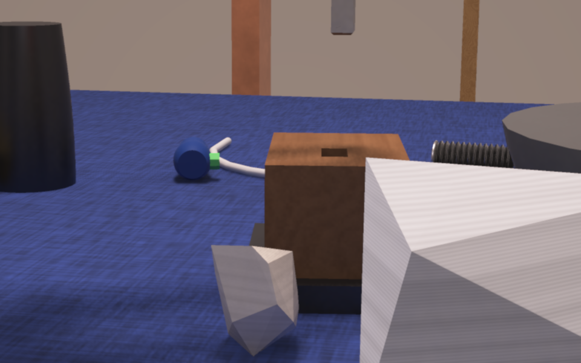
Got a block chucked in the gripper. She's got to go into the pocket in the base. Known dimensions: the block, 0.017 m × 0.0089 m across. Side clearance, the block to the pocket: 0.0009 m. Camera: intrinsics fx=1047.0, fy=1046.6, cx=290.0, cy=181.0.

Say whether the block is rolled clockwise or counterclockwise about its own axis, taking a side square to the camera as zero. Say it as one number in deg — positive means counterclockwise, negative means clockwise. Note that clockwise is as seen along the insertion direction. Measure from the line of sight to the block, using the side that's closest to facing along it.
-3

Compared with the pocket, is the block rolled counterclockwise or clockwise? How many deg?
4° clockwise

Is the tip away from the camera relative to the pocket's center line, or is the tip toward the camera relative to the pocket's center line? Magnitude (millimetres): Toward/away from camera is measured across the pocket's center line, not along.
Can't tell exactly from this view: somewhere between 9 mm away and 19 mm away. I'd look again from closer, or from another side.

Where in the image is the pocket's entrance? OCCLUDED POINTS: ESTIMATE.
(334,152)

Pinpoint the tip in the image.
(343,33)

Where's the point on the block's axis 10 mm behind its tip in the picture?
(343,9)

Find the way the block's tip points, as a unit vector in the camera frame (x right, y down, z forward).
[-0.01, 0.98, 0.21]

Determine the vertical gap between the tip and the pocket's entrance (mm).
46

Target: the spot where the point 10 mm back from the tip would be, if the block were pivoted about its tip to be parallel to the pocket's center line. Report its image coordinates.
(343,9)

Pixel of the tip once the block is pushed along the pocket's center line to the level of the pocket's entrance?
(341,145)

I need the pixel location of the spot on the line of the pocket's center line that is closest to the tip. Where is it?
(336,36)

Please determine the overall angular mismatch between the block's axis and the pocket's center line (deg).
0
